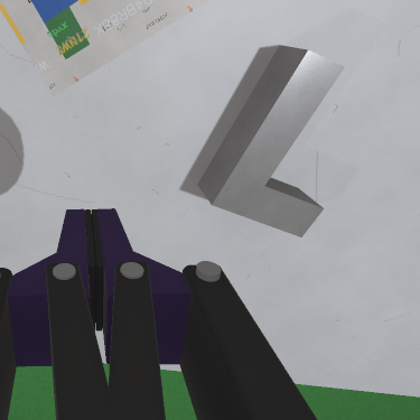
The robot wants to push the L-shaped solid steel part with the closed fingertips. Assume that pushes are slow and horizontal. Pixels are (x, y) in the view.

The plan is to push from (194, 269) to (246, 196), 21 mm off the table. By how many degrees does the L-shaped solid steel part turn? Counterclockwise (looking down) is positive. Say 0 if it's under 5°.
0
